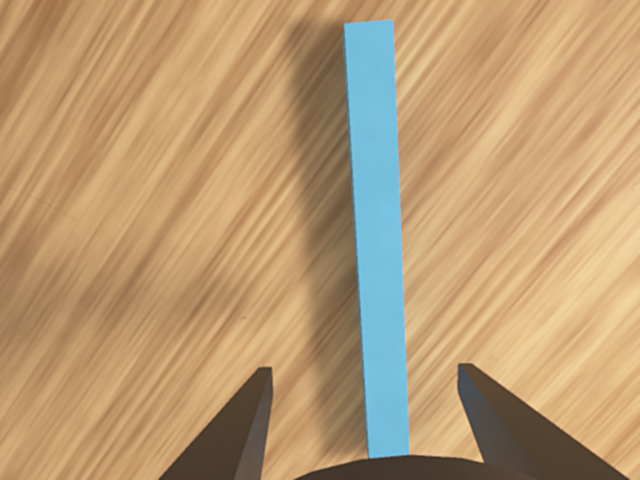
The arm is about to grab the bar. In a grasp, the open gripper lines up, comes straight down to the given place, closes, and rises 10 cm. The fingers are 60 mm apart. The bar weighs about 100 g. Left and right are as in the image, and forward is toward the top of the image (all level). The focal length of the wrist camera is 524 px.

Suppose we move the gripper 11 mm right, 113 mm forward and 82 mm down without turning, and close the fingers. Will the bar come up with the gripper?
Yes

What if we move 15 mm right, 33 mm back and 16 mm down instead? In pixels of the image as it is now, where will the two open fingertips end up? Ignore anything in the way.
[320, 441] and [484, 438]

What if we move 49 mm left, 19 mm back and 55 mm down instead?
[173, 359] and [310, 356]
